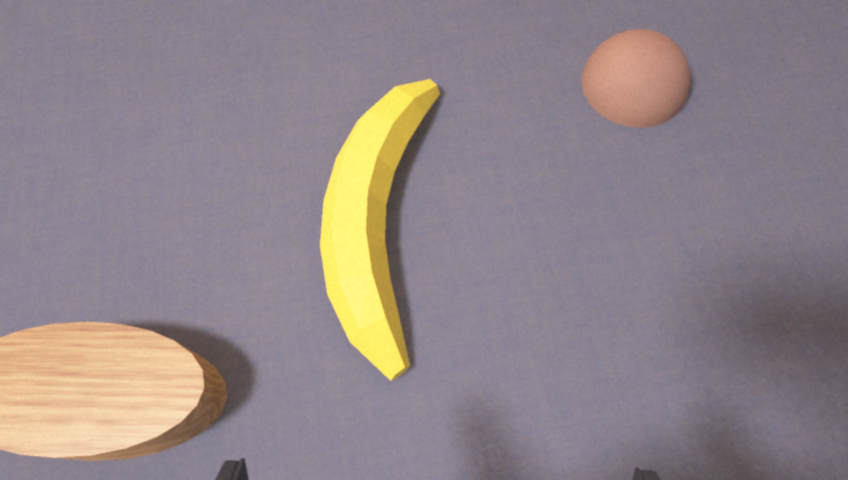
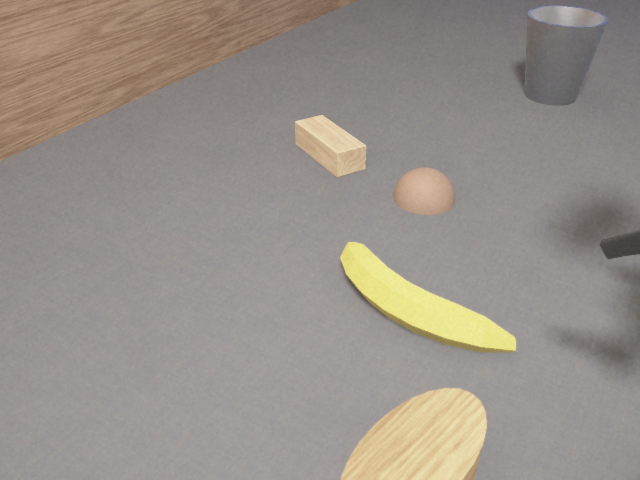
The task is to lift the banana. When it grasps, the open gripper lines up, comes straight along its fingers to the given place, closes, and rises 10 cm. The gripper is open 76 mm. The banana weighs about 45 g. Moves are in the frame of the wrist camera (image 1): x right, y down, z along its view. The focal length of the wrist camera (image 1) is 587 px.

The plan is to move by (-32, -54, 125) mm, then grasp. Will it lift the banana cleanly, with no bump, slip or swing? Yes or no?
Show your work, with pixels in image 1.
Open fingertips: (261, 221) and (445, 223)
Their height above the table: 11 mm
Way in: clear.
The fingers overlap it by 23 mm from their tips.
Width at the pads: 25 mm
Once gripped, the pads press on it head-on.
Weight: about 45 g
Center of mass: (369, 204)
The pads can hold that.
Answer: Yes
